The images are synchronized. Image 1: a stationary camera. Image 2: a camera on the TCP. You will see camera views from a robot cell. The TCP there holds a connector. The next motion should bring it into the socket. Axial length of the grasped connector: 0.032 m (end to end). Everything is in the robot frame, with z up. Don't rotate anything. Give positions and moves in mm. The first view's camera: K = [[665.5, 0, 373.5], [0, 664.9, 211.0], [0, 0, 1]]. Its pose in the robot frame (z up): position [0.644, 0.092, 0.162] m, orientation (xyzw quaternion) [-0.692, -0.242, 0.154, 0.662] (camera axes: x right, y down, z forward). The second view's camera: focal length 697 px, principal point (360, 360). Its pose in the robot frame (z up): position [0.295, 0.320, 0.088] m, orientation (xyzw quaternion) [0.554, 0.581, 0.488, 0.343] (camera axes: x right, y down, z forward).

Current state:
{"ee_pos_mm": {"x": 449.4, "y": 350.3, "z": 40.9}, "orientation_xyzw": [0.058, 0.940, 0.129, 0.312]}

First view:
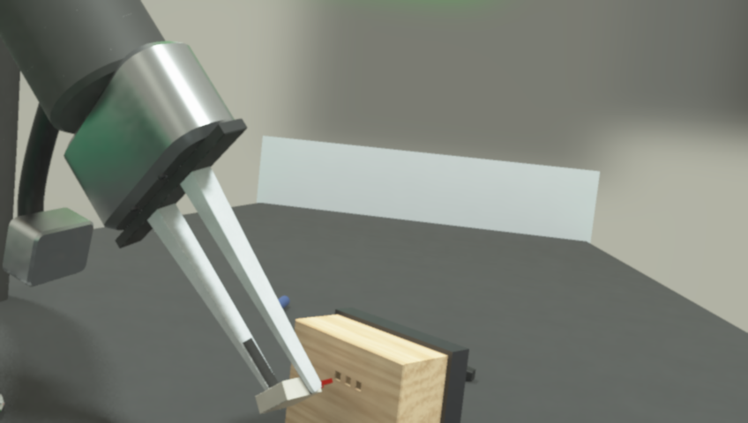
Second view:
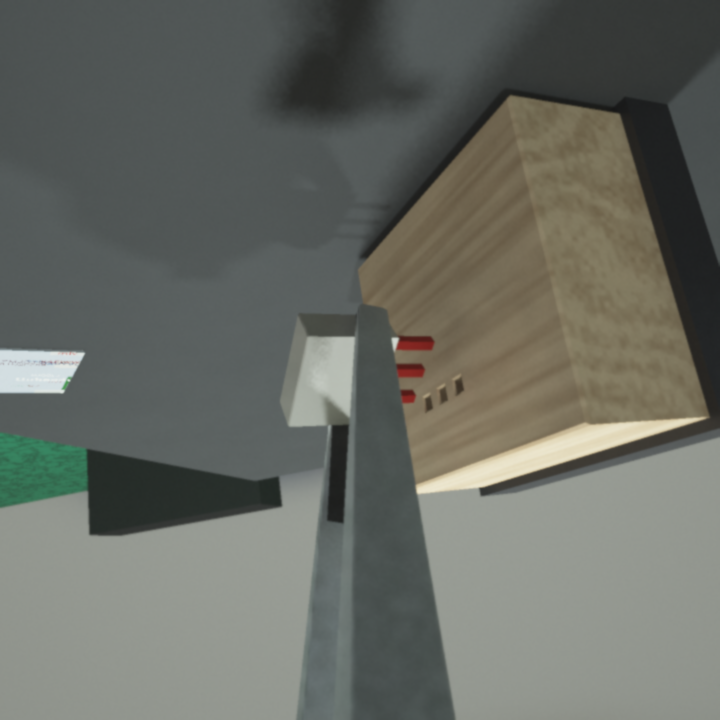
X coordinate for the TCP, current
449.4

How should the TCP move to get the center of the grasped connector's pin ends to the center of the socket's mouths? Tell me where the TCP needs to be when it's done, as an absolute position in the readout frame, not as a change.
{"x": 460.0, "y": 357.5, "z": 44.7}
